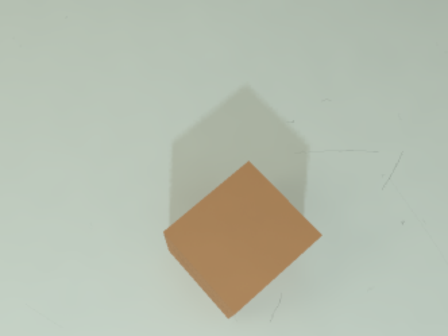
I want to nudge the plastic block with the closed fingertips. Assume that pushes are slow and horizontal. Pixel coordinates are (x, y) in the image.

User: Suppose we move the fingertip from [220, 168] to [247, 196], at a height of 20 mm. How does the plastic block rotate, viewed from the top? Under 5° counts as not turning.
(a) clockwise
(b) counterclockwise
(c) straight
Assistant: a
